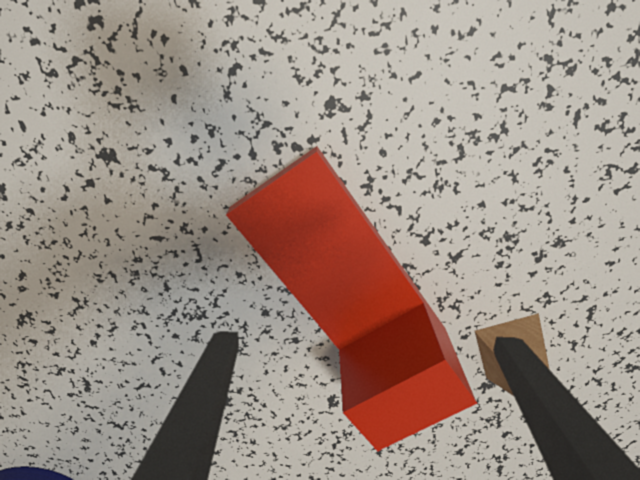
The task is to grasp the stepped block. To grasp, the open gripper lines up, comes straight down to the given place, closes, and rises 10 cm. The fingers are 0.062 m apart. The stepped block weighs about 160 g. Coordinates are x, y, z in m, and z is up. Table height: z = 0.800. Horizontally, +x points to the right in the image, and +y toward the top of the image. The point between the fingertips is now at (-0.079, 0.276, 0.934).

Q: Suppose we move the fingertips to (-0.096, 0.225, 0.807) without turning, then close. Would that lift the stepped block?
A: No

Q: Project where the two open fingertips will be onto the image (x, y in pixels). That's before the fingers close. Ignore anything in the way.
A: (253, 272) and (366, 275)
